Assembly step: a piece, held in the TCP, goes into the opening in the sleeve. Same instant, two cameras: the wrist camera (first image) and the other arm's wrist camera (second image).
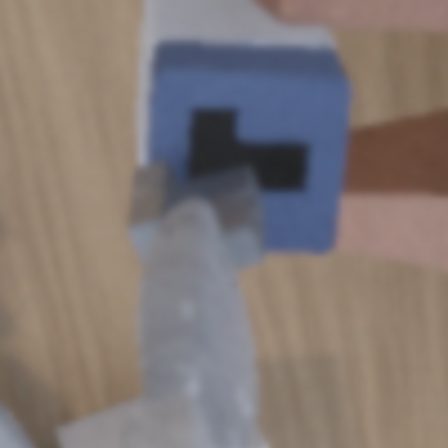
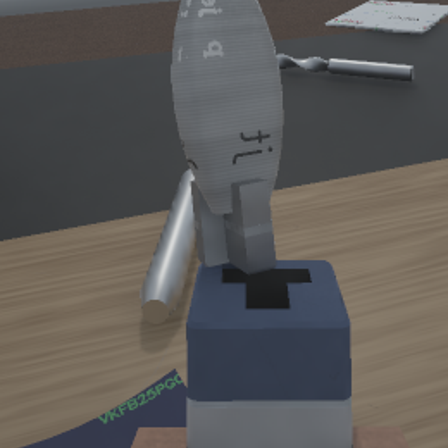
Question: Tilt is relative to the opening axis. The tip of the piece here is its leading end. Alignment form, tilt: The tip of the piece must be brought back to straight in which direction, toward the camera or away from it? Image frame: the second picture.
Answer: The tip must be brought back 5° away from the camera.
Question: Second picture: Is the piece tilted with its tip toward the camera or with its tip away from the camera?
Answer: It's tilted 5° with its tip toward the camera.
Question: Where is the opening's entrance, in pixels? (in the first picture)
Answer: (247, 165)
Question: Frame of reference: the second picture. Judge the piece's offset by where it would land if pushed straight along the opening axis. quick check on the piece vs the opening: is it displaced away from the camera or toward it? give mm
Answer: away from the camera, 3 mm
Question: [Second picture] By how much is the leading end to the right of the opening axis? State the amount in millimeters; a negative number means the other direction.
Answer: -2
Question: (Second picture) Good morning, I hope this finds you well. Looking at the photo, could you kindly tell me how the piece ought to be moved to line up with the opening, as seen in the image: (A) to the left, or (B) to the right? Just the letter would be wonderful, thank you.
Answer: B
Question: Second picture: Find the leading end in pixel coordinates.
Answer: (247, 262)
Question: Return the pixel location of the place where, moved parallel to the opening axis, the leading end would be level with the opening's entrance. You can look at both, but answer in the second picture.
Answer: (247, 274)
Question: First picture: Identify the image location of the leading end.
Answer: (204, 195)
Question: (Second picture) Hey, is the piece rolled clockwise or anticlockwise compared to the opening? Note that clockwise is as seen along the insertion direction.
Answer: anticlockwise
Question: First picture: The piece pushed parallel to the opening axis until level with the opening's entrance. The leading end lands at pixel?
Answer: (203, 188)
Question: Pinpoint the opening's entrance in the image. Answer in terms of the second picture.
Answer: (266, 287)
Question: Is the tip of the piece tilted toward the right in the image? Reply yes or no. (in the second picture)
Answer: yes
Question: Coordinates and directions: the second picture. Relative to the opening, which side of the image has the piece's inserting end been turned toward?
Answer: Right
